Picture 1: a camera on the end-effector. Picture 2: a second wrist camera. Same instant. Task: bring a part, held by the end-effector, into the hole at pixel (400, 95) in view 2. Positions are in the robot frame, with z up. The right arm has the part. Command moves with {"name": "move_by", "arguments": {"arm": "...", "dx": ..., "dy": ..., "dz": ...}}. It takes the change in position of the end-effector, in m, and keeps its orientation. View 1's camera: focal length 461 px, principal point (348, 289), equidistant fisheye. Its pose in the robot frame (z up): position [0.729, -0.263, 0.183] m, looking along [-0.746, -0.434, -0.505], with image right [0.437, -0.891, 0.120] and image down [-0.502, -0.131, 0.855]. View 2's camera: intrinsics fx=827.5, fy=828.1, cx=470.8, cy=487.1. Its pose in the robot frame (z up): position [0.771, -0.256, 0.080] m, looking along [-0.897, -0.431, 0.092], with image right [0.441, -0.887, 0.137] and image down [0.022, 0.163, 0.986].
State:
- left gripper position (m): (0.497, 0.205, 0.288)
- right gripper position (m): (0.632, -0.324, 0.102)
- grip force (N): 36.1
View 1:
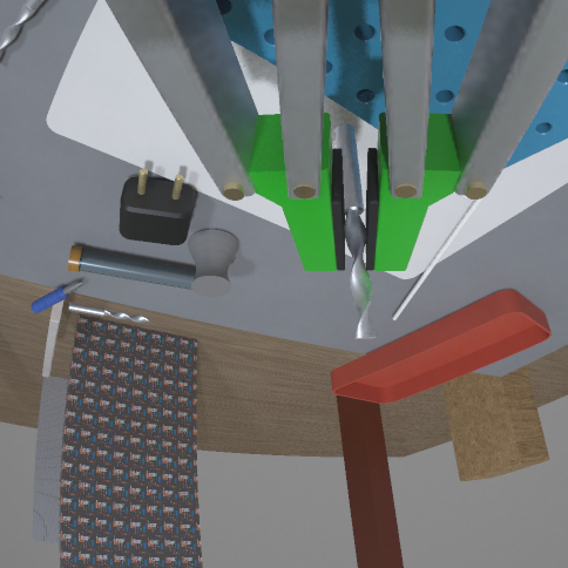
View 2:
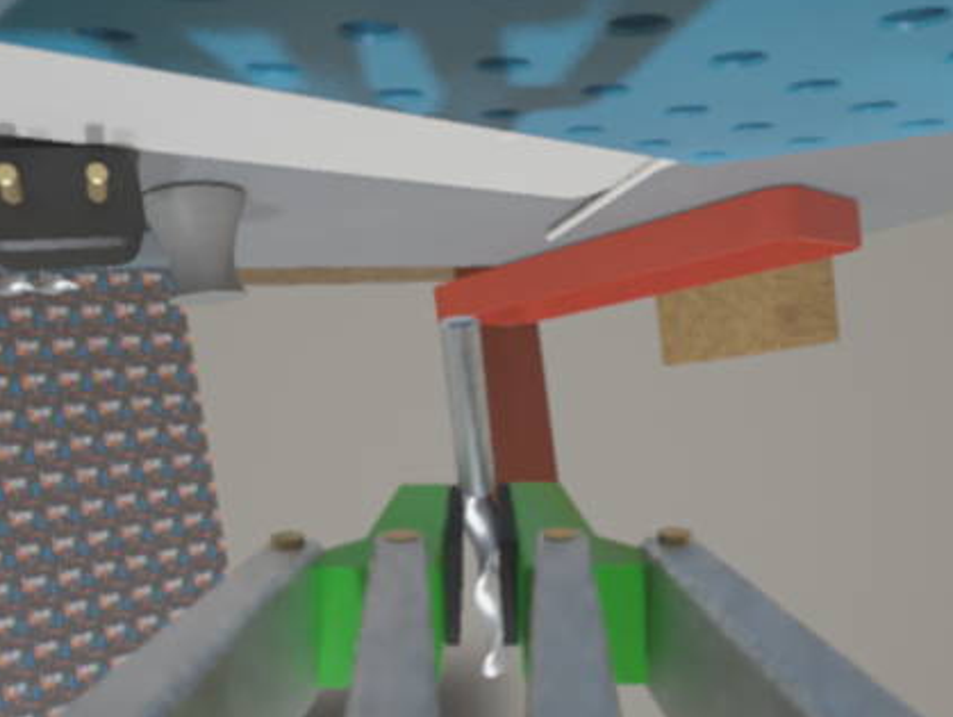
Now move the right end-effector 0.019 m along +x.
{"name": "move_by", "arguments": {"arm": "right", "dx": 0.019, "dy": 0.000, "dz": 0.000}}
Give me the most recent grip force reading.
36.1 N
